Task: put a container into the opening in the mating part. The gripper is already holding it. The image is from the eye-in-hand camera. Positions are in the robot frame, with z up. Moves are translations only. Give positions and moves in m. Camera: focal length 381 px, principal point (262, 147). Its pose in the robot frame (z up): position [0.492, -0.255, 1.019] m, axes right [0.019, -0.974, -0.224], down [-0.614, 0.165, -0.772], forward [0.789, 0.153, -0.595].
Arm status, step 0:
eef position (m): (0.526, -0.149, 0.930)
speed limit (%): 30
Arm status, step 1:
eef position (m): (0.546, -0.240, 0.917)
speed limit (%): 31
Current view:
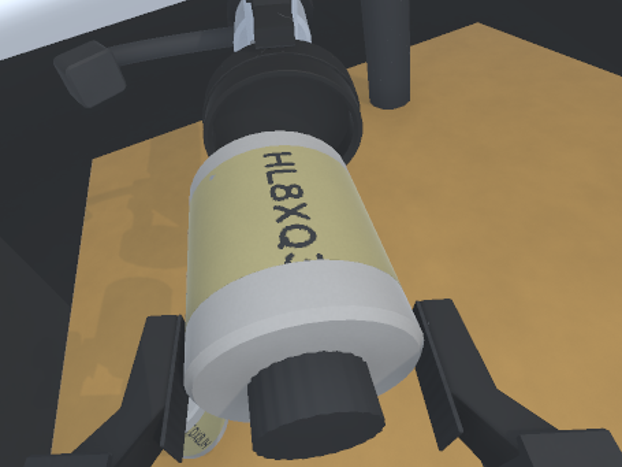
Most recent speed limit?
31%
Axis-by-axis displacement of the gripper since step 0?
(0.020, -0.091, -0.013)
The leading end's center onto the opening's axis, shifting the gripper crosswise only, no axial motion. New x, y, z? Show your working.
Now at (0.546, -0.240, 0.917)
Move by (0.001, -0.006, -0.012)
x: 0.546 + 0.001 = 0.547
y: -0.240 - 0.006 = -0.246
z: 0.917 - 0.012 = 0.905
Answer: (0.547, -0.246, 0.905)
